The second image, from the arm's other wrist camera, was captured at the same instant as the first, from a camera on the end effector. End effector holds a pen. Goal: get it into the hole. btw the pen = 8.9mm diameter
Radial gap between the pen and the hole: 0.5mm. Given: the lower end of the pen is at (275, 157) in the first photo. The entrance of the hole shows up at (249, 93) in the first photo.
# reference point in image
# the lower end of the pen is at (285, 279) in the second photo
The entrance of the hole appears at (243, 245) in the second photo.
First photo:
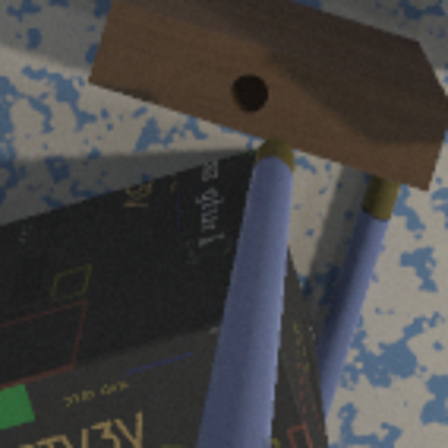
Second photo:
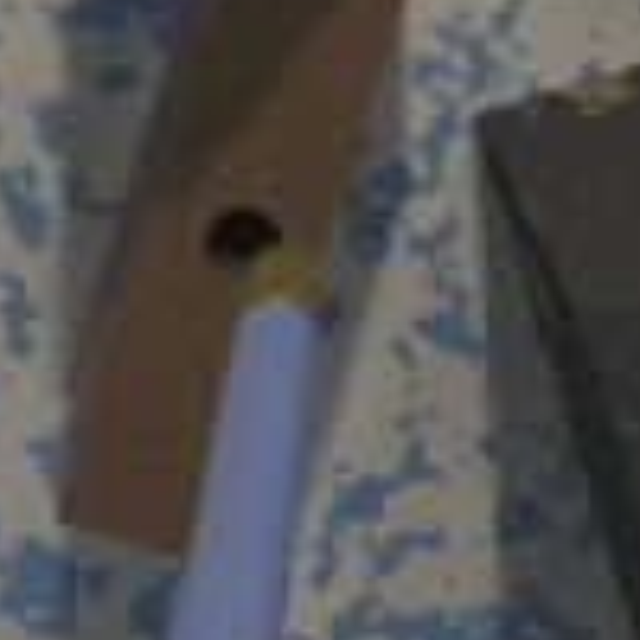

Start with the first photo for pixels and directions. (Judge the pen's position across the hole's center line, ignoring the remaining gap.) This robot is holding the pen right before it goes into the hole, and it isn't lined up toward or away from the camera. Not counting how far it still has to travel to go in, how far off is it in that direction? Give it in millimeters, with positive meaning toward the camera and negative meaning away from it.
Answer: -4.2 mm

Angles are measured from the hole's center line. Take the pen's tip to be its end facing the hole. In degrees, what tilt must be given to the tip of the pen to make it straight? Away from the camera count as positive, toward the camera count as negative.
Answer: -10°

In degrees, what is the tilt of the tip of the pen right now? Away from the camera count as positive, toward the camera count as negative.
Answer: +10°
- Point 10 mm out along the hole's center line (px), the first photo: (250, 114)
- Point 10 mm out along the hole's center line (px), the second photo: (247, 282)
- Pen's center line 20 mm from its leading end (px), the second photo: (267, 391)
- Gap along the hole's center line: 20.8 mm
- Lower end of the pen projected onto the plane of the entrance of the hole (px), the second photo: (273, 203)
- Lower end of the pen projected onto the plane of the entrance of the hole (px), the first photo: (270, 108)
